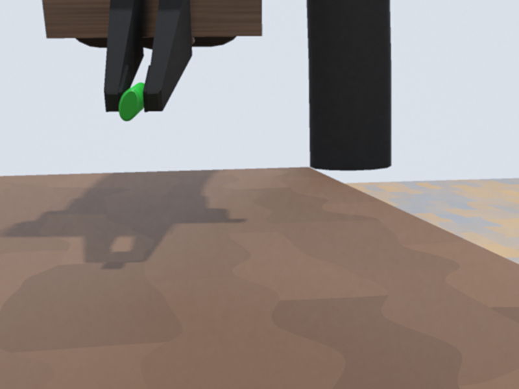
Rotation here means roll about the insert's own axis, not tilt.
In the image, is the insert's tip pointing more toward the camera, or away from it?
Toward

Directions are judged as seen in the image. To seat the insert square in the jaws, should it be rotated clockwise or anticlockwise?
Anticlockwise

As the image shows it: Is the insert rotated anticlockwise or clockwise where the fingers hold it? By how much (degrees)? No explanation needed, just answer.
16° clockwise
